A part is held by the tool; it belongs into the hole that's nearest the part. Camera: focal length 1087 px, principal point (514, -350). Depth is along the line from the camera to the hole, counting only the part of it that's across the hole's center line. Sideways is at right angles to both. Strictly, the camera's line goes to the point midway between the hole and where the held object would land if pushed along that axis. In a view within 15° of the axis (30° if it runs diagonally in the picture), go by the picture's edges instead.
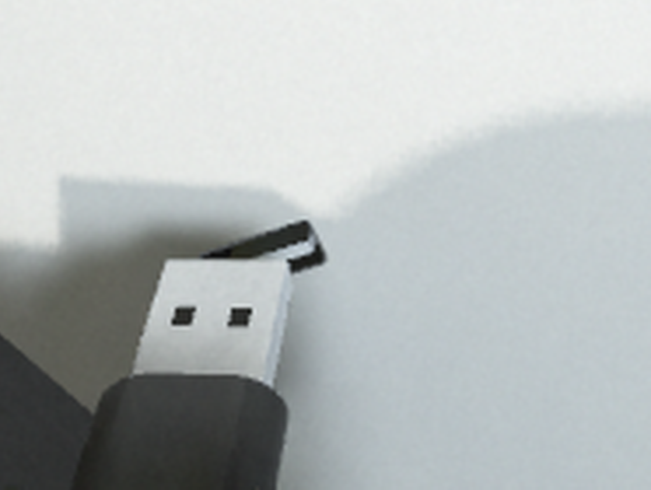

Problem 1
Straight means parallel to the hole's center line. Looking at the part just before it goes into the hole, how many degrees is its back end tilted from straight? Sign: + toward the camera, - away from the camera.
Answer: -13.3°
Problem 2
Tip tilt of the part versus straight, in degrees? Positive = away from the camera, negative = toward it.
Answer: -13.3°
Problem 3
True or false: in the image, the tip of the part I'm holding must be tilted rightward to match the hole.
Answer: True
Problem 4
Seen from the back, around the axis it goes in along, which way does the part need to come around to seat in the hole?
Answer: Counterclockwise
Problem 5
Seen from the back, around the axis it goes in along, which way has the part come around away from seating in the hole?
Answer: Clockwise
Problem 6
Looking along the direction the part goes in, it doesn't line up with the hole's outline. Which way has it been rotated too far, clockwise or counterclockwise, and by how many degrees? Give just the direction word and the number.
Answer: clockwise 22.8
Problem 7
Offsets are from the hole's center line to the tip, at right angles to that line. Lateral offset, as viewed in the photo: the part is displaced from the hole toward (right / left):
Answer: Left
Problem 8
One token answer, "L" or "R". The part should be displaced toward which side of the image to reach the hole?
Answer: R
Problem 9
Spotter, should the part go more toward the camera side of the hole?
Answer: No
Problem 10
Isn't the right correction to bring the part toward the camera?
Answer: No
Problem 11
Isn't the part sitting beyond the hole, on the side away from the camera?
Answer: No
